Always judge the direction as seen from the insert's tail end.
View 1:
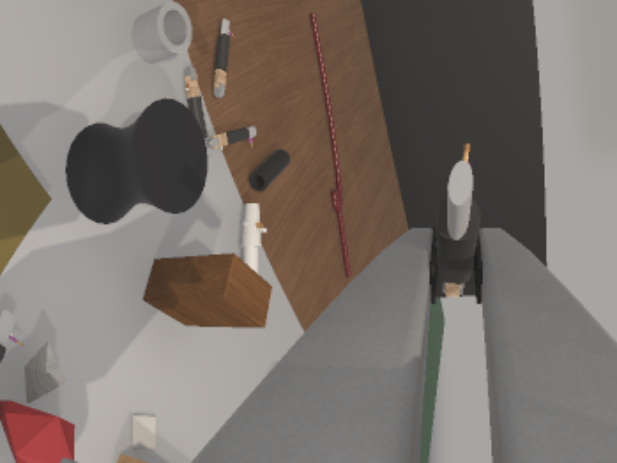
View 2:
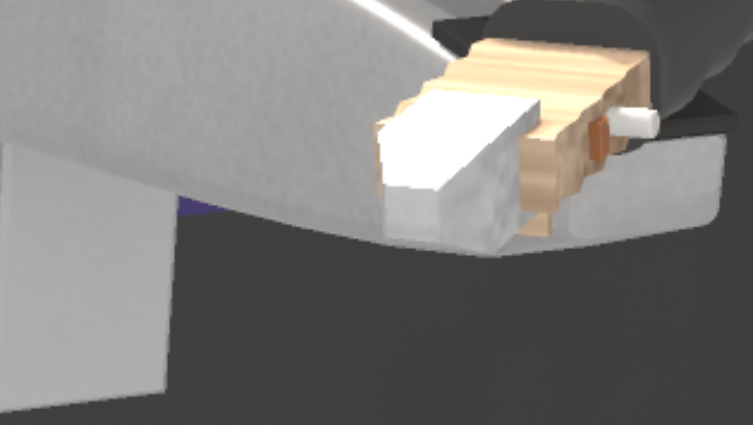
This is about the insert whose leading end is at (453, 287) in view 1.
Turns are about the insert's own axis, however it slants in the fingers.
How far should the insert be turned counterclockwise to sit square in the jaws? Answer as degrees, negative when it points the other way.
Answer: 7
